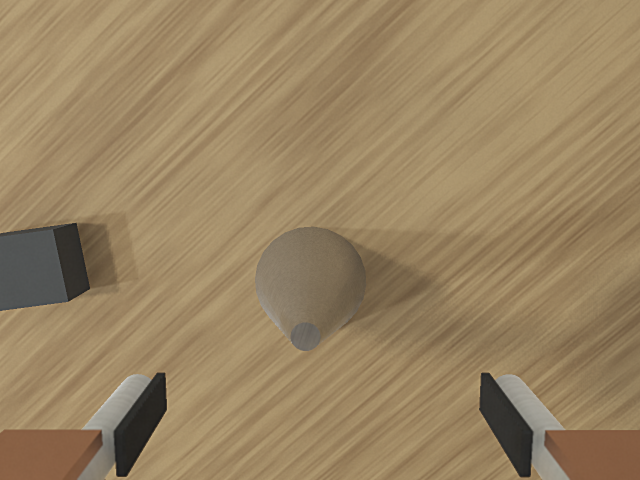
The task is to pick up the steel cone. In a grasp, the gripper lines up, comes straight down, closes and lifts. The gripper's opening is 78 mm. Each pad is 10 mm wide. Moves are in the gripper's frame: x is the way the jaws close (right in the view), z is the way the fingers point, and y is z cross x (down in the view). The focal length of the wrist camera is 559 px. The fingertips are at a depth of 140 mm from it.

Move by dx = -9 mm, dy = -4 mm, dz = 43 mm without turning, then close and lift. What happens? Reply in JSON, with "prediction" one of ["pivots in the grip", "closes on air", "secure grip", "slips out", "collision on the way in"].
{"prediction": "secure grip"}
